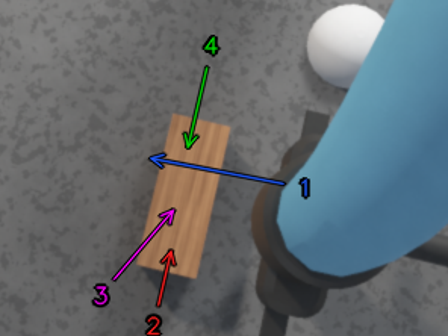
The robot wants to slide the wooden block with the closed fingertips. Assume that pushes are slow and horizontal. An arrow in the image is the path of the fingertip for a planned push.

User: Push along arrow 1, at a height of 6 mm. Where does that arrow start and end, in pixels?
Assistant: From (283, 183) to (151, 158)

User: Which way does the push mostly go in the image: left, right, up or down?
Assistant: left

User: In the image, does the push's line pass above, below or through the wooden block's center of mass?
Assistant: Above it

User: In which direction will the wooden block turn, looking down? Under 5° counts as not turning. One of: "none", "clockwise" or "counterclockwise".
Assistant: counterclockwise
